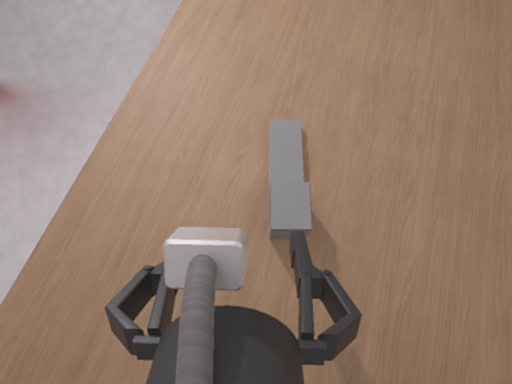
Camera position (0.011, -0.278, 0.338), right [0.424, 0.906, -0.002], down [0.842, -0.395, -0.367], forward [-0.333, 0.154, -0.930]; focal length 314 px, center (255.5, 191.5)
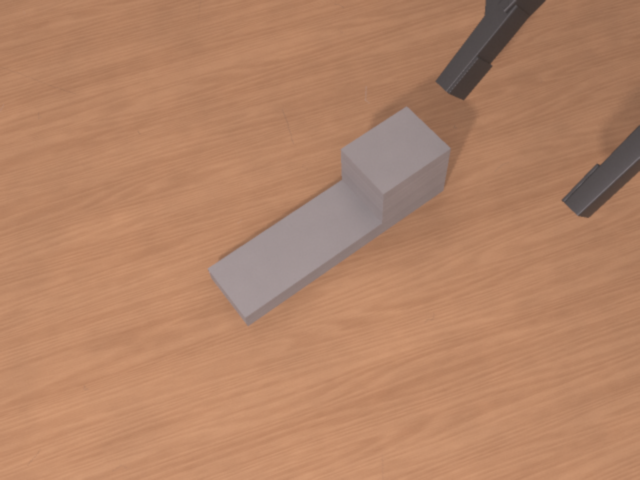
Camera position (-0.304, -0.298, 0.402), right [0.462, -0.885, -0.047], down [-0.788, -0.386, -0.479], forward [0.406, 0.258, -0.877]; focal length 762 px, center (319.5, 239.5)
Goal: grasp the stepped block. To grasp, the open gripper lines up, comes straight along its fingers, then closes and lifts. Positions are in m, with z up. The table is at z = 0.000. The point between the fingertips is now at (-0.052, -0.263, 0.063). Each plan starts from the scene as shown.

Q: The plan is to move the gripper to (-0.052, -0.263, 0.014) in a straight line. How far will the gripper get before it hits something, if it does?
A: All the way

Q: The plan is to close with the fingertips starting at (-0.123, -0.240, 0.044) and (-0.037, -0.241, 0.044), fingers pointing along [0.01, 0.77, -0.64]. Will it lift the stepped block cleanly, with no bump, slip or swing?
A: No

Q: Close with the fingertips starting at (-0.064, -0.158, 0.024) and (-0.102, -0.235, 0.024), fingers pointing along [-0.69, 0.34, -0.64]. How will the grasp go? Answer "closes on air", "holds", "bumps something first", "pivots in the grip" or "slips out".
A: holds

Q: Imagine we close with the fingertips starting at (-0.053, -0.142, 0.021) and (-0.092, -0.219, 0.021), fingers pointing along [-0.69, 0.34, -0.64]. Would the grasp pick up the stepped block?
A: Yes

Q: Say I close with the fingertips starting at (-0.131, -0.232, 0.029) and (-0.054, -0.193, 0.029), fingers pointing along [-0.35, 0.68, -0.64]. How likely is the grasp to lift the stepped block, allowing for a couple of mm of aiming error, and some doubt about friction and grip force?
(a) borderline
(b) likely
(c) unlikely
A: c

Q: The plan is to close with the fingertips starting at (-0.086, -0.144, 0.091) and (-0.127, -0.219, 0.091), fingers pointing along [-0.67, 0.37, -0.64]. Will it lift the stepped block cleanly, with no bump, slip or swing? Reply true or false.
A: false

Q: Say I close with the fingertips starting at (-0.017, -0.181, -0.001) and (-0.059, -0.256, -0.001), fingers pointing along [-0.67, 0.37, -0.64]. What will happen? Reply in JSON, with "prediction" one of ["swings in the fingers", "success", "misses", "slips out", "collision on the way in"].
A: {"prediction": "collision on the way in"}

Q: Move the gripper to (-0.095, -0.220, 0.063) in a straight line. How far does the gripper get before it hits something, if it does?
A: All the way

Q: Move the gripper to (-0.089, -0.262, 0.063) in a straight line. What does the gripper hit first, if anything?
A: Nothing
